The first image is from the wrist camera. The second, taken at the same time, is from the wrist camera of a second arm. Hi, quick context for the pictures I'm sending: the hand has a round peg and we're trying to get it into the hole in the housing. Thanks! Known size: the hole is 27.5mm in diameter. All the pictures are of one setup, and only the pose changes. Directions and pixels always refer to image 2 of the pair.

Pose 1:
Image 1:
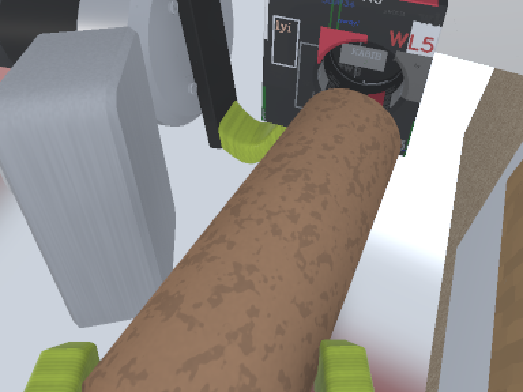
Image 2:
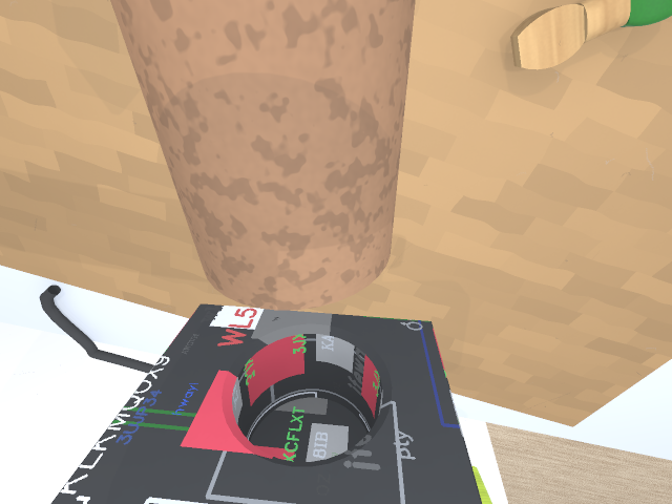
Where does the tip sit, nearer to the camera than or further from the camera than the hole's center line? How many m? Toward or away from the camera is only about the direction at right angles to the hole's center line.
further, 0.0020 m

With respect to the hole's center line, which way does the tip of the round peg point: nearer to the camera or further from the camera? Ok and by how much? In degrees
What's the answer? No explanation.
further, 8.0°

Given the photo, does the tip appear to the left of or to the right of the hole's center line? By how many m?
left, 0.0011 m

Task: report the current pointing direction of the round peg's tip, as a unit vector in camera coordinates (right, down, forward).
[0.02, 0.81, 0.59]

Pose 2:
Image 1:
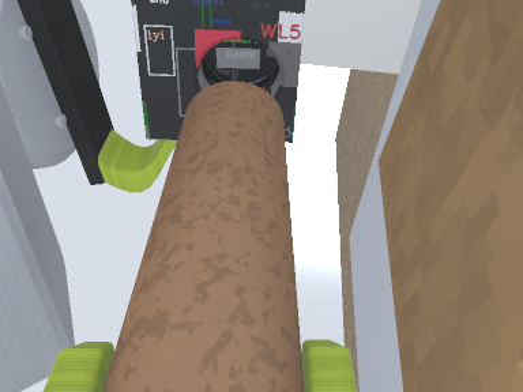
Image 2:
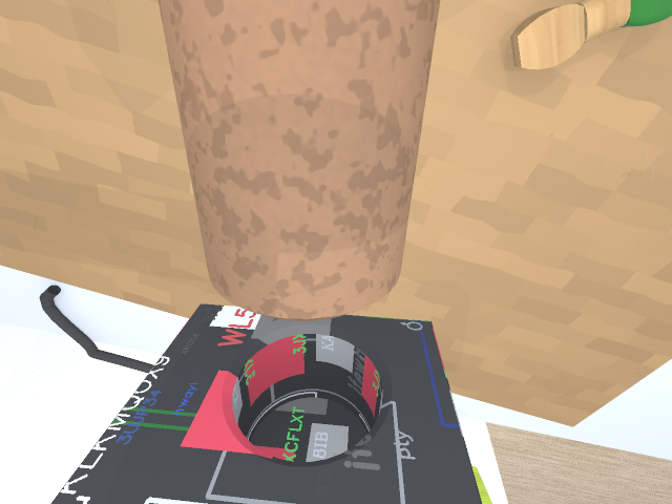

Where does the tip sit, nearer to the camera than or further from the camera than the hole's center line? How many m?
0.0000 m

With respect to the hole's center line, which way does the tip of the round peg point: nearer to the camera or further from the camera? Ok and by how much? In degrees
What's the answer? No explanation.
0.0°

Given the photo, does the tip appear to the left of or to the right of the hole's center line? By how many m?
0.0000 m

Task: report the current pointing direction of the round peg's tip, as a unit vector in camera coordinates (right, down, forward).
[-0.03, 0.88, 0.47]

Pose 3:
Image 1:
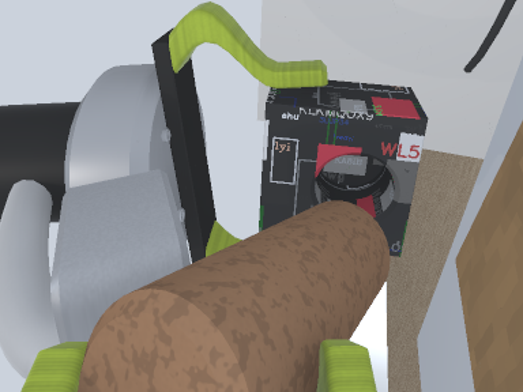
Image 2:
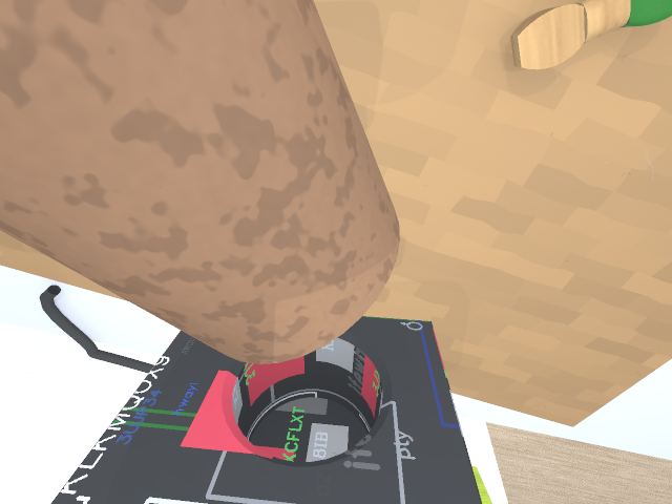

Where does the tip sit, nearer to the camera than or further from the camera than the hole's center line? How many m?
nearer, 0.0055 m

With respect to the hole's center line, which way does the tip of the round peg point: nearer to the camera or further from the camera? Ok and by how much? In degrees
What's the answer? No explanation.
further, 20.2°

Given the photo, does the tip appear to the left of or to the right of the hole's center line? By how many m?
left, 0.0011 m

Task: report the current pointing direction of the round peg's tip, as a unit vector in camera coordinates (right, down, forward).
[0.40, 0.58, 0.71]
